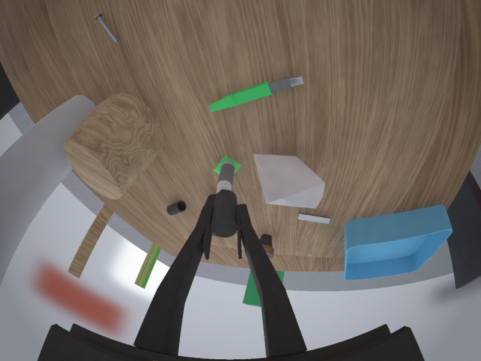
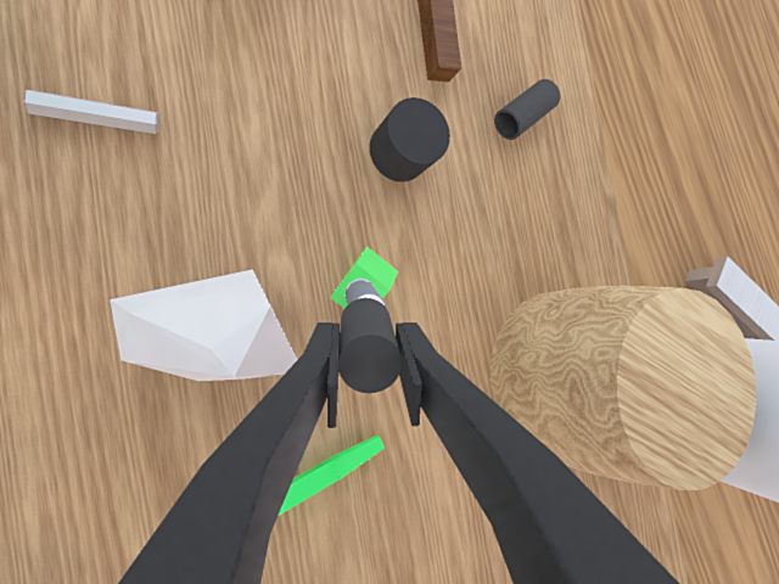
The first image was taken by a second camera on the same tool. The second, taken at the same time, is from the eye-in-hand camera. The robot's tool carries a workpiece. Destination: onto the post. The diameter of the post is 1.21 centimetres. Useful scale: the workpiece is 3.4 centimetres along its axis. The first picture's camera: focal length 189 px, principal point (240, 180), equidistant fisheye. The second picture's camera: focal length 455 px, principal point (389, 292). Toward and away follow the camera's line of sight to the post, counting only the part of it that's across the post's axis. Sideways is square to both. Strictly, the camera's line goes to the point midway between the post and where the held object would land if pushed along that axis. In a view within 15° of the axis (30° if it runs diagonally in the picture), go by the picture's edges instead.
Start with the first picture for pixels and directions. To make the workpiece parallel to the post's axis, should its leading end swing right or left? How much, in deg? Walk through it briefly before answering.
Leading end at (226, 198)
30 mm back along its center line: (224, 224)
If it were straight, that would be at (221, 227)
The difference has a component of 2.2 px right
At about 1.57 px/mm, that's 2.2 / 1.57 = 1.4 mm
Its tail end leans asin(1.4 / 30) = 3° that way, so its leading end points left
So: Right, 3 degrees
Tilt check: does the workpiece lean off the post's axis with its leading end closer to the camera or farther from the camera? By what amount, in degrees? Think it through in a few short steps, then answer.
If it were straight, the workpiece would be seen about 39° from end-on
It's seen about 33° from end-on
Its tail end leans 39 - 33 = 6° closer to the camera, so its leading end points farther from the camera
So: Farther, 6 degrees
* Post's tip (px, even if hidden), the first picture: (222, 196)
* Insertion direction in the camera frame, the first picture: [0.04, -0.54, 0.84]
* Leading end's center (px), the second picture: (365, 321)
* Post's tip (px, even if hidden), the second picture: (373, 319)
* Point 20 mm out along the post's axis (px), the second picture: (381, 335)
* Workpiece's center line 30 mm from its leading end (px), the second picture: (369, 358)
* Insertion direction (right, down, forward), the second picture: [-0.16, -0.18, 0.97]
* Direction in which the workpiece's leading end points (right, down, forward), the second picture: [-0.09, -0.27, 0.96]
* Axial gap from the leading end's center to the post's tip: 2.8 mm
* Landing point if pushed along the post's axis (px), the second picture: (364, 319)
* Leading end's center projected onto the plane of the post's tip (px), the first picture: (226, 196)
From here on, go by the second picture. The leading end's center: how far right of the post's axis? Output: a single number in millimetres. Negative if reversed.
-2.7
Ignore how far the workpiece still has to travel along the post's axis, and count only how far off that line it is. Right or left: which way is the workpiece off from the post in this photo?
It's off to the left.
